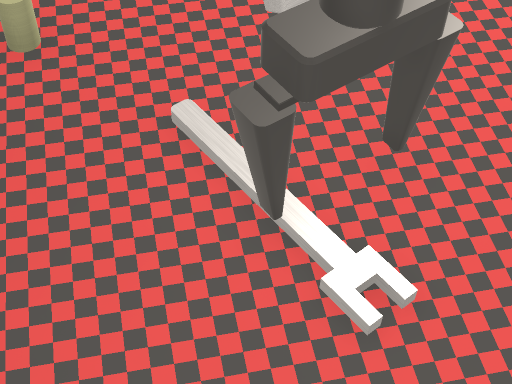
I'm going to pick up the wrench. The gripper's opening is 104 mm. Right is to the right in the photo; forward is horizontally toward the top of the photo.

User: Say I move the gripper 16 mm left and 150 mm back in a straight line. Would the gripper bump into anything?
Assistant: No.
